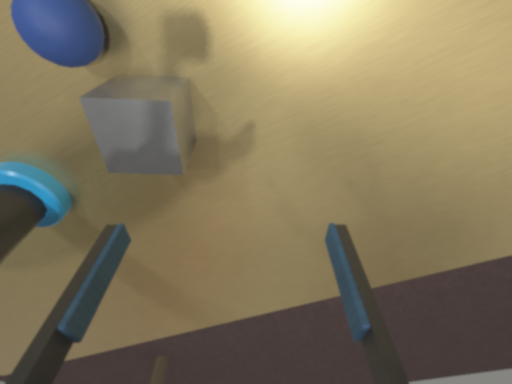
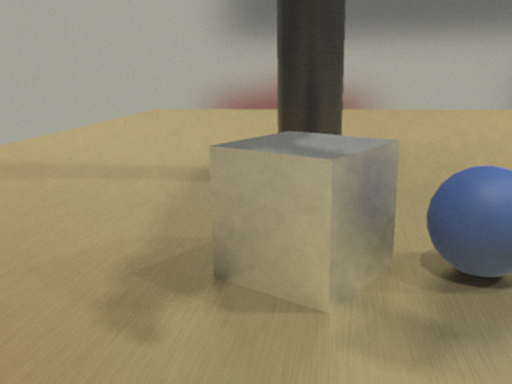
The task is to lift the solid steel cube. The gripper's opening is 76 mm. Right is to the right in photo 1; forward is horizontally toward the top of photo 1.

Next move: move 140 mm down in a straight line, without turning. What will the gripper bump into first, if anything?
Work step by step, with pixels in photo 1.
Path of the gripper's tip: (227, 231) to (241, 104)
Height above the table: 179 mm to 39 mm
Nothing is in the way.
Answer: Nothing
